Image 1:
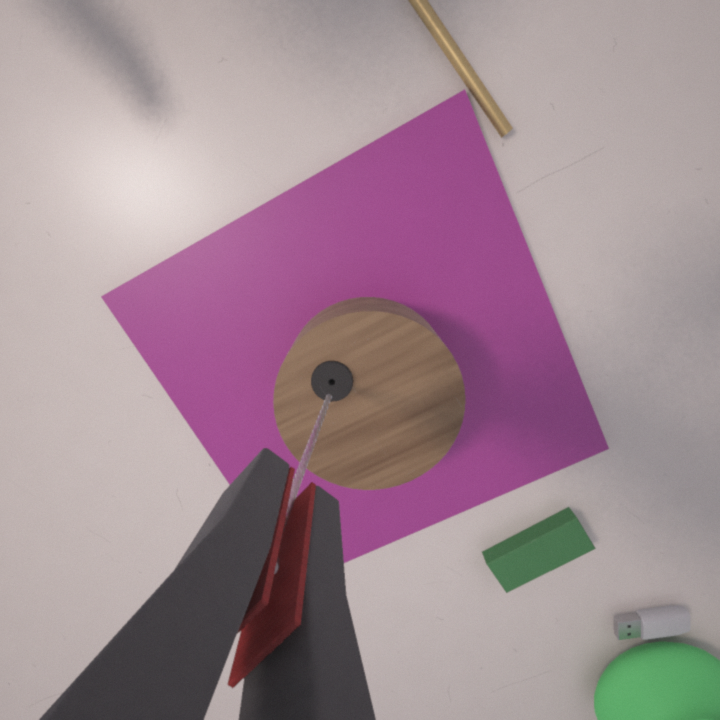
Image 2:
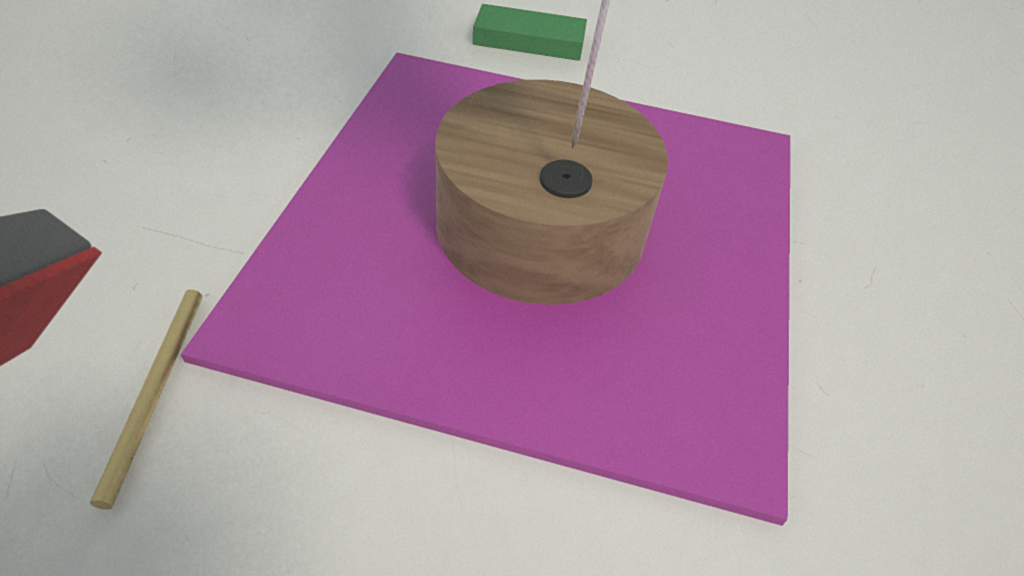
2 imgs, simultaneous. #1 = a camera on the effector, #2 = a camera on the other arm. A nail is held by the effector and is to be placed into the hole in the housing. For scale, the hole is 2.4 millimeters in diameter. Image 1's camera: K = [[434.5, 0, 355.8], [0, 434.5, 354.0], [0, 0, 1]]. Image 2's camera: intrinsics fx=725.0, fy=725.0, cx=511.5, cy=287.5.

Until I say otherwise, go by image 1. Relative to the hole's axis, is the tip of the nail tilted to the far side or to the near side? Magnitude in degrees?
0.6° to the far side
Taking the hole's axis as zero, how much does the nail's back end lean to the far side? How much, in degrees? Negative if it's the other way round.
-0.6
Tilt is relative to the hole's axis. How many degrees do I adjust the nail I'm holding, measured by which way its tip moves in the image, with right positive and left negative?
-4.0°
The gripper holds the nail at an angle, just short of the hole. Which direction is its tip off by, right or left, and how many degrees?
Right, 4.0 degrees
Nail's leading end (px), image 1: (330, 393)
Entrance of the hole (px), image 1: (331, 382)
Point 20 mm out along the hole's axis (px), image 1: (328, 403)
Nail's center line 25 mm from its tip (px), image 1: (318, 424)
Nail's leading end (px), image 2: (572, 147)
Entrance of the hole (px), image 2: (566, 175)
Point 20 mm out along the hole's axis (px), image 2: (576, 117)
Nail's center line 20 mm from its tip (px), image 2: (586, 88)
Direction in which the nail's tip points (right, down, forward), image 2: [-0.11, 0.61, 0.79]
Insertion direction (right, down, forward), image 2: [-0.07, 0.66, 0.75]
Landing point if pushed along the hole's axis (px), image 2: (568, 174)
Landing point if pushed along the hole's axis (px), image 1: (331, 384)
